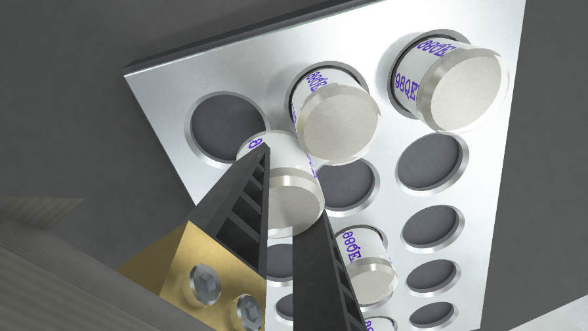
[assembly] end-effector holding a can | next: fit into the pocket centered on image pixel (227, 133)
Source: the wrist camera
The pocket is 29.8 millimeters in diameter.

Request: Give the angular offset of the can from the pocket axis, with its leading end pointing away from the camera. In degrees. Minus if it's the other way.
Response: -7
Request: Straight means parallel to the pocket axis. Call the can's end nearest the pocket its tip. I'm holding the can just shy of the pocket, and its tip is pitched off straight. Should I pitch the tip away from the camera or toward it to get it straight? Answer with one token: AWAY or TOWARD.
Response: AWAY
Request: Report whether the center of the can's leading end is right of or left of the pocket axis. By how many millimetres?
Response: Right, 18 mm
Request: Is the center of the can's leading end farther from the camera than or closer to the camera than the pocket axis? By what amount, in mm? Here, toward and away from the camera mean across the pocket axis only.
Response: Farther, 4 mm
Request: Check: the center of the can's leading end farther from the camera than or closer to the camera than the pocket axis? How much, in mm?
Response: Farther, 4 mm
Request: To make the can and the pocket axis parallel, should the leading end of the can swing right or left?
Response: Right
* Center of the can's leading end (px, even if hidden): [272, 158]
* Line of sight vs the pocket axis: 25°
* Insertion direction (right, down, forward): [-0.08, -0.51, 0.86]
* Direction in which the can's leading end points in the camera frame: [-0.17, -0.62, 0.77]
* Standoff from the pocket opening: 9 mm
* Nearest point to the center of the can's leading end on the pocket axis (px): [225, 143]
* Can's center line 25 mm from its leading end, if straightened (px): [273, 196]
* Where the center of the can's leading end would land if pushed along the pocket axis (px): [272, 147]
